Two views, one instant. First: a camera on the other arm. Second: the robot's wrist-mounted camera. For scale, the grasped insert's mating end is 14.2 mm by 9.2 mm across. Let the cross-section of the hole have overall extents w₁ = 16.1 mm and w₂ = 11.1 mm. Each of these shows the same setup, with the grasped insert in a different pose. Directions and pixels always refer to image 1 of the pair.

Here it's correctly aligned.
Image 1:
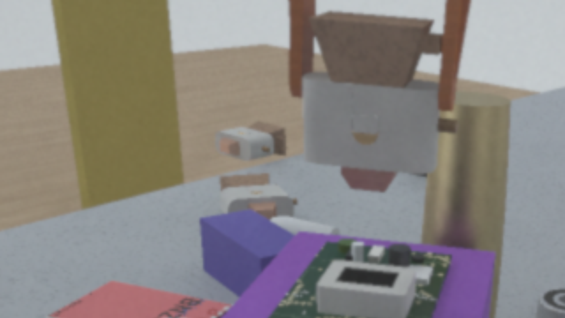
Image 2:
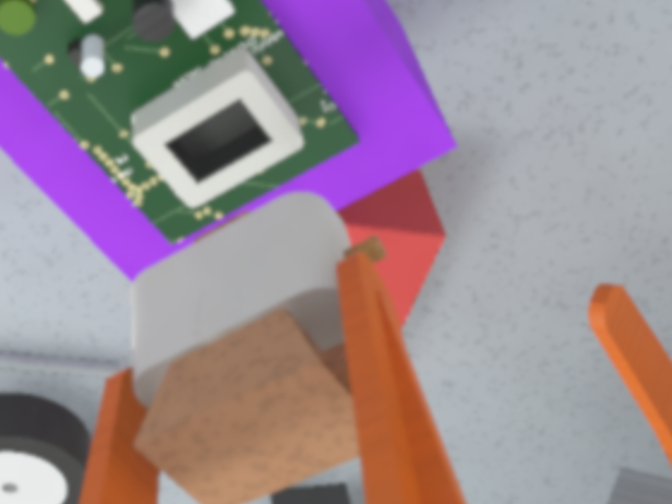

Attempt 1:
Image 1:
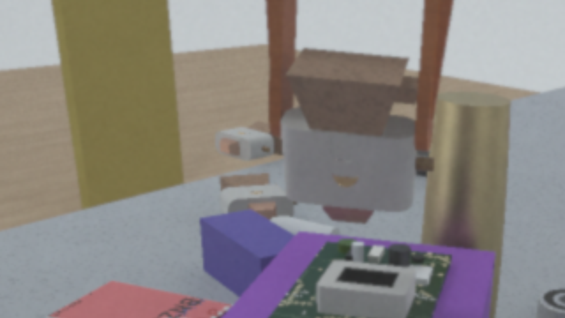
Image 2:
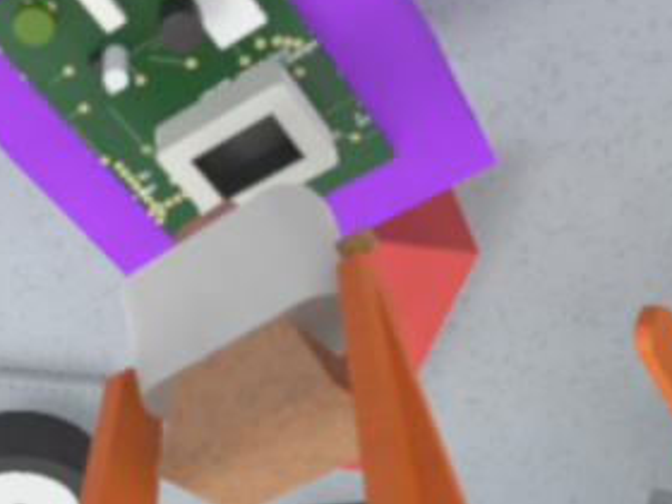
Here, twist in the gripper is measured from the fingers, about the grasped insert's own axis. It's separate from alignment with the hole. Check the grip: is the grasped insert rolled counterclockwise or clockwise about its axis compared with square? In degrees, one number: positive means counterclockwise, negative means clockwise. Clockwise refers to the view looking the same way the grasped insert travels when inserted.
+3
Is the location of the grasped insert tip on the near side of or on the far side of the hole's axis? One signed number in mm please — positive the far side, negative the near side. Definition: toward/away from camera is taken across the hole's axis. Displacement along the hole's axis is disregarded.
+4.7
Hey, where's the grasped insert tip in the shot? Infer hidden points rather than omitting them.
(350, 217)

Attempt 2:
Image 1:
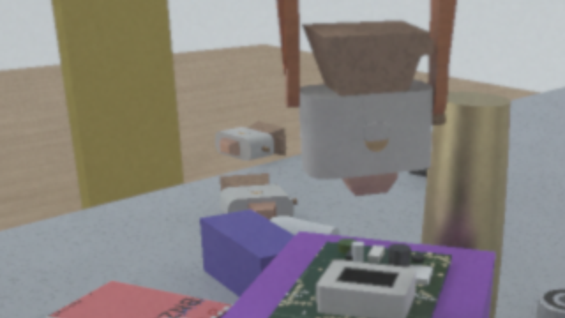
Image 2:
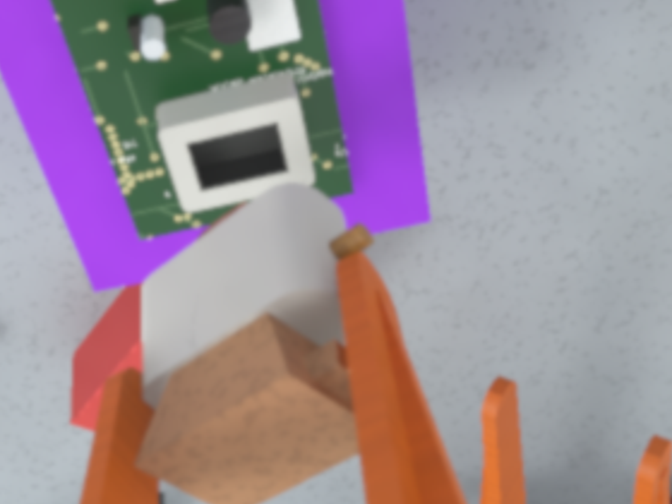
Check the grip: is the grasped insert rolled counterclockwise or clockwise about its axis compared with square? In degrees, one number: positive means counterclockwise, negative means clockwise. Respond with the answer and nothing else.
+12
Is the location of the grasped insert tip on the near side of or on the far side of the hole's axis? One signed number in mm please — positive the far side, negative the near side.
+5.1
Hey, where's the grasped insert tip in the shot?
(368, 191)

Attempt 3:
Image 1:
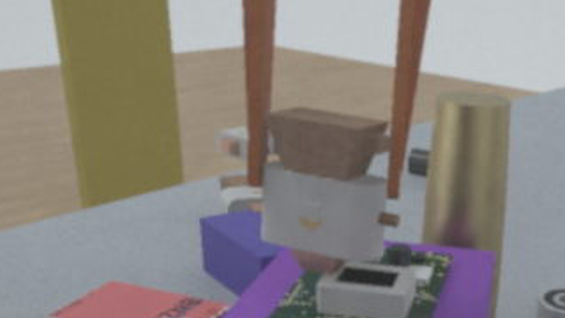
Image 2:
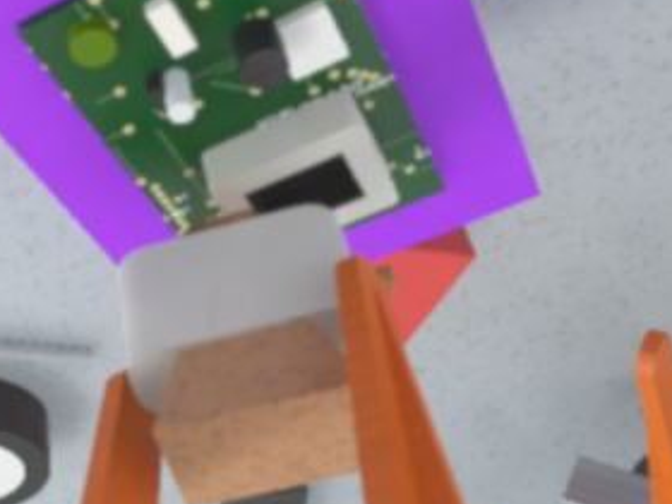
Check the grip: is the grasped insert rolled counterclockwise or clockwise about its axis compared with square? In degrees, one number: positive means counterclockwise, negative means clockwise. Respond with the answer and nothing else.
-20
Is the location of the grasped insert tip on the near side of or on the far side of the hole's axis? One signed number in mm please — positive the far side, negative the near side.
+4.0
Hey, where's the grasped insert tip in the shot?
(320, 269)
